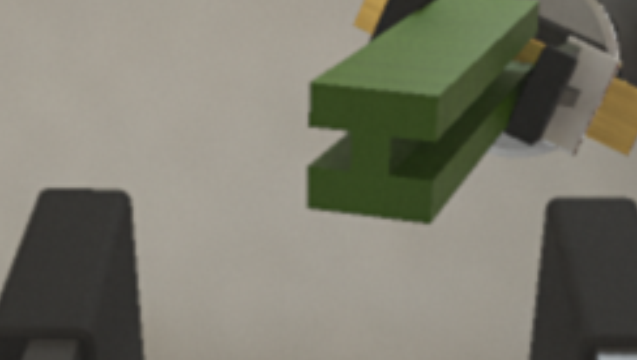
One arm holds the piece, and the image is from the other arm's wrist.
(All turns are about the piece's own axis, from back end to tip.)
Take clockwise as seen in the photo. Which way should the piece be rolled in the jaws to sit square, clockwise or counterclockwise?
Clockwise
